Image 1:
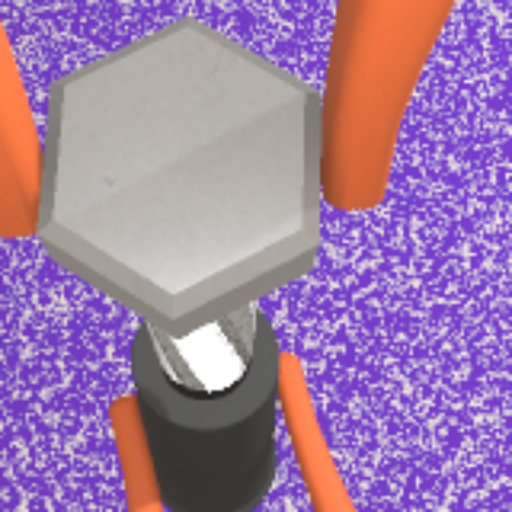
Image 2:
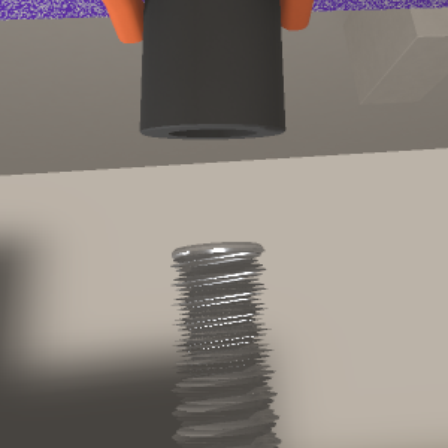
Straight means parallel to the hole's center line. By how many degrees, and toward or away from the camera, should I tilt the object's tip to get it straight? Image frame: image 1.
12 degrees, toward the camera.
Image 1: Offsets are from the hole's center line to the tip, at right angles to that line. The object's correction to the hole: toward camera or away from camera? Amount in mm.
Away from camera, 6 mm.
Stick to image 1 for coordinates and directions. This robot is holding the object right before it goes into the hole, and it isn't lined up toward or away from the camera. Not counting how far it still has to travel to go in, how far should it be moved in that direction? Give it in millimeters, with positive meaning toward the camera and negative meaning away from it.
-6 mm
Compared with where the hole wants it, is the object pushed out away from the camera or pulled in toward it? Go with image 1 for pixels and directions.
Pulled in
